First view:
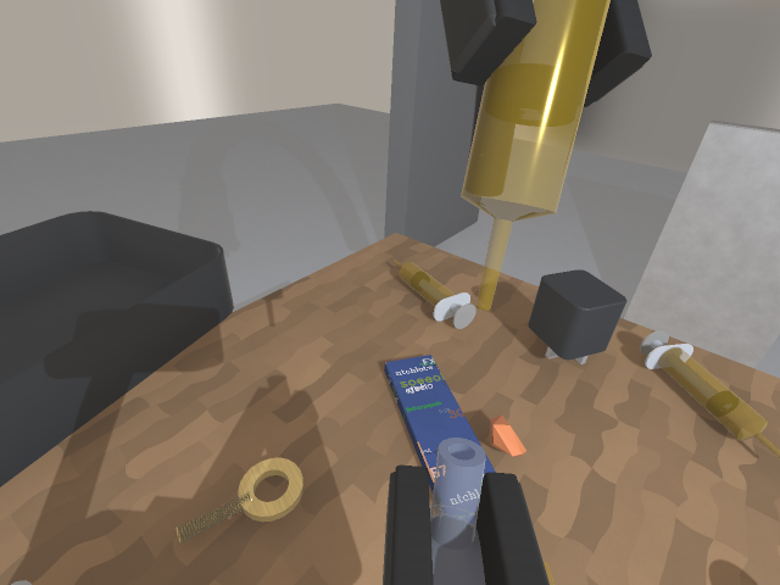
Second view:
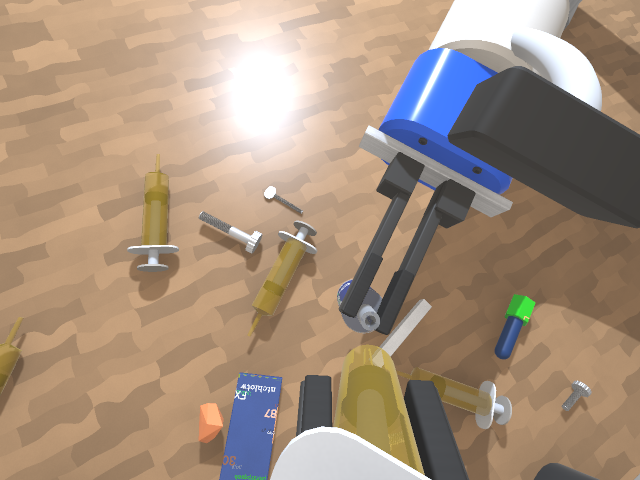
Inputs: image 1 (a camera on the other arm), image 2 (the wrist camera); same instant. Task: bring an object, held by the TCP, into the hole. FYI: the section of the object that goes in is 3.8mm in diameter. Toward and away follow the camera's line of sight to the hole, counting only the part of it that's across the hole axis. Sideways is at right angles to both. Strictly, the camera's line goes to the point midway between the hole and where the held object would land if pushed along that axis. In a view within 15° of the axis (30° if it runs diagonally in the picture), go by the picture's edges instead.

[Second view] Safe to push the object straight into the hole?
Not yet. Swing the object's rear end 6.2° to the right and 3.6° further from the camera, pivoting on its tip. Move the object 7.9 mm to the right and 2.6 mm nearer to the camera. Then guide it straight in.
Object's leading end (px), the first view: (482, 308)
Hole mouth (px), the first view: (461, 451)
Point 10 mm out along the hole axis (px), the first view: (467, 407)
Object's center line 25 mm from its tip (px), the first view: (511, 187)
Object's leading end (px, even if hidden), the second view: (367, 351)
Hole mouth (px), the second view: (370, 321)
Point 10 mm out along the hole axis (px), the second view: (373, 325)
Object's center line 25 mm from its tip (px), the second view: (368, 375)
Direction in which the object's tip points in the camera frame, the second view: [0.11, 0.02, 0.99]
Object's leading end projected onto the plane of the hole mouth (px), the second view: (359, 333)
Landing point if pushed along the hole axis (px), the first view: (466, 430)
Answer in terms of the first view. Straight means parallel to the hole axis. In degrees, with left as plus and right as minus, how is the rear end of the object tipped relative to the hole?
-5.5°
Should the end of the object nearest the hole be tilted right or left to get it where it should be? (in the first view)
right
